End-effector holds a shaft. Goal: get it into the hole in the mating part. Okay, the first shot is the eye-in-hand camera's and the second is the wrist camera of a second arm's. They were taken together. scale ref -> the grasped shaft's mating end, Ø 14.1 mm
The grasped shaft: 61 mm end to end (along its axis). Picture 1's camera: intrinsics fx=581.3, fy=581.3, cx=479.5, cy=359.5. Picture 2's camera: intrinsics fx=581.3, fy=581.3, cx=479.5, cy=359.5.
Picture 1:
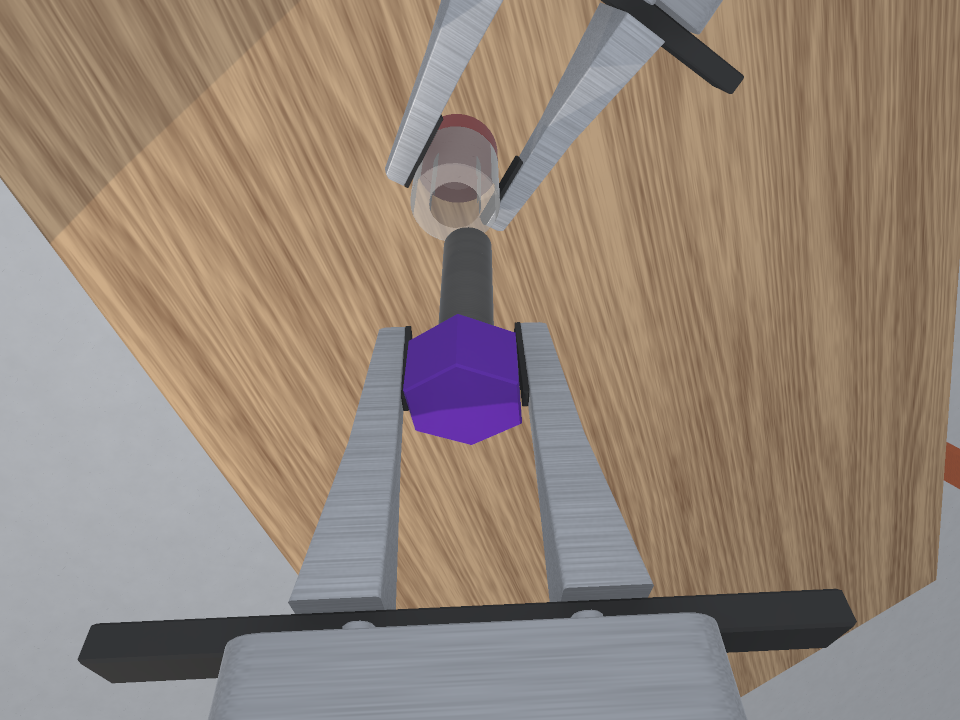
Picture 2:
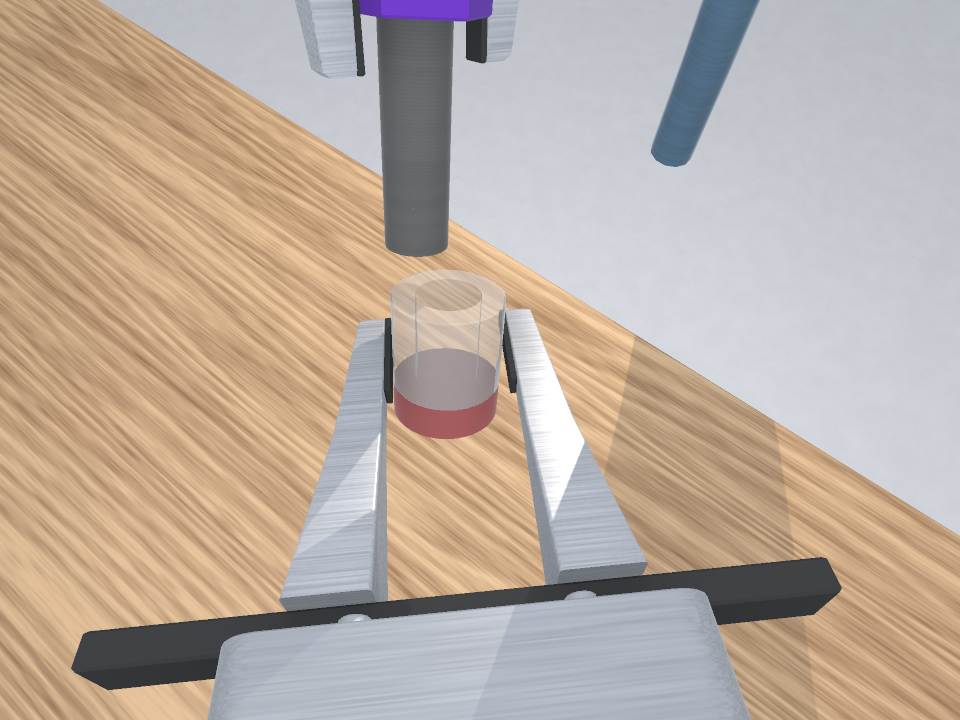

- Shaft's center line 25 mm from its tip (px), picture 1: [466, 303]
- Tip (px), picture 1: [467, 247]
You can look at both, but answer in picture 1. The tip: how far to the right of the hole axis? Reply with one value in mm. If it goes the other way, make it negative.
4.1
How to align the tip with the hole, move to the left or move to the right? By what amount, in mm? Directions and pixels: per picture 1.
Left, 4.1 mm
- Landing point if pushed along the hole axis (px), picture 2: [416, 284]
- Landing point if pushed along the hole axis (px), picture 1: [468, 227]
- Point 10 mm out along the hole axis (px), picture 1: [454, 224]
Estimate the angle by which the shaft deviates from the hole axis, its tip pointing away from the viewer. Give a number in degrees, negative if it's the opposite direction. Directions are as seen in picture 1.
0
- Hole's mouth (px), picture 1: [455, 205]
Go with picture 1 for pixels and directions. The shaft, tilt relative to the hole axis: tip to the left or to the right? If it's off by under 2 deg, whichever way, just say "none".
none
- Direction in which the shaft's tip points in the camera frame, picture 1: [0.00, -0.72, 0.69]
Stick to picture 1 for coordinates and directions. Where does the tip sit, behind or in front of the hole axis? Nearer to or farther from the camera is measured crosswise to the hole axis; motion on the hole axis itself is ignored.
Behind
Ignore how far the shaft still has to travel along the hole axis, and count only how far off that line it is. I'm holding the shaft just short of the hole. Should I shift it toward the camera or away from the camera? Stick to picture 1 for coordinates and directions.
I should shift it toward the camera.
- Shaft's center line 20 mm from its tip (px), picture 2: [416, 152]
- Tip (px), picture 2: [416, 243]
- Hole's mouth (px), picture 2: [448, 294]
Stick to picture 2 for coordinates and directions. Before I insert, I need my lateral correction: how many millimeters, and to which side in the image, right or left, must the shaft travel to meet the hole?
7.4 mm, right
